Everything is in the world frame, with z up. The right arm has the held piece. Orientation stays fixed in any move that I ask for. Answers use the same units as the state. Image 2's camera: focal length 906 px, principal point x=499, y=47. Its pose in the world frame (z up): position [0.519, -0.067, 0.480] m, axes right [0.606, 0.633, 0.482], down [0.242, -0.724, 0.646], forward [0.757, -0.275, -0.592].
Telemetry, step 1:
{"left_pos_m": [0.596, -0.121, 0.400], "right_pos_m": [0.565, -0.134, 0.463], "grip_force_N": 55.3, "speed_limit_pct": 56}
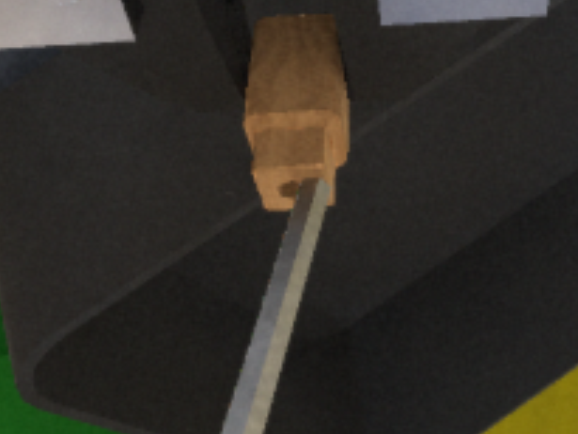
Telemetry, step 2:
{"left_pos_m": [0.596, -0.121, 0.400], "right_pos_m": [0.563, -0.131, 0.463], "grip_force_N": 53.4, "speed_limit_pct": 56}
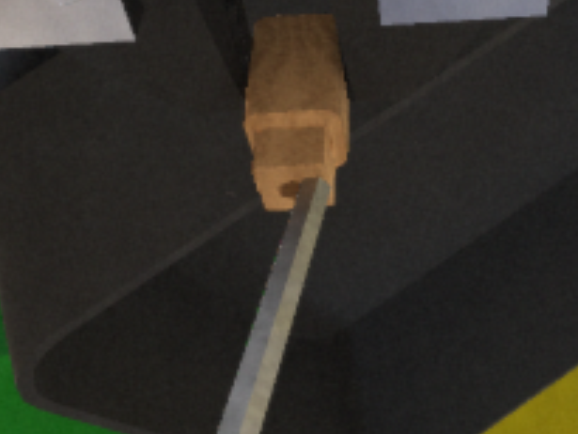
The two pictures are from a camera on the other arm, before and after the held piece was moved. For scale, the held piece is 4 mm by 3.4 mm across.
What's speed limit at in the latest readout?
56%
